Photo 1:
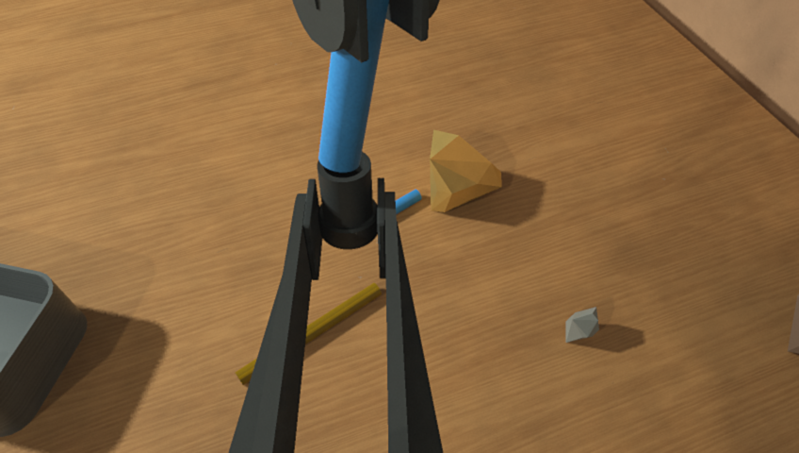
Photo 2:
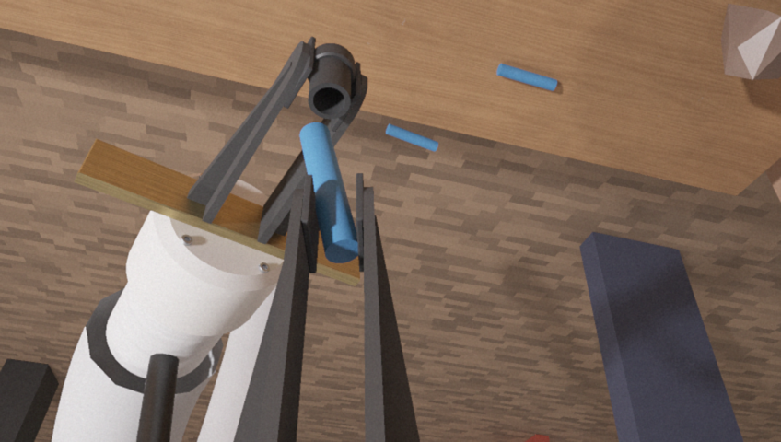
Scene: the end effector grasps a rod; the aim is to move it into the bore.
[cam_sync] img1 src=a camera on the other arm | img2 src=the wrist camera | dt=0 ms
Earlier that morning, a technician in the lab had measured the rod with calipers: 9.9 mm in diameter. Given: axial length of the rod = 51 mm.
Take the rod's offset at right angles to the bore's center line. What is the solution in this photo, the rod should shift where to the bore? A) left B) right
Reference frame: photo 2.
B
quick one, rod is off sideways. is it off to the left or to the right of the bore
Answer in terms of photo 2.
to the left
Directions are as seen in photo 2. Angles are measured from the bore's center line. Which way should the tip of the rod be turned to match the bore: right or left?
Right
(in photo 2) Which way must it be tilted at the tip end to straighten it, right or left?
right
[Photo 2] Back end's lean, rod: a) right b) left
a
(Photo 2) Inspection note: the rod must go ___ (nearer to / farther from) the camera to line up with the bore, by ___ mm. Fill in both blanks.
Nearer to, 7.8 mm
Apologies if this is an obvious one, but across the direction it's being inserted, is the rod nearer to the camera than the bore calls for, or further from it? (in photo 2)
further
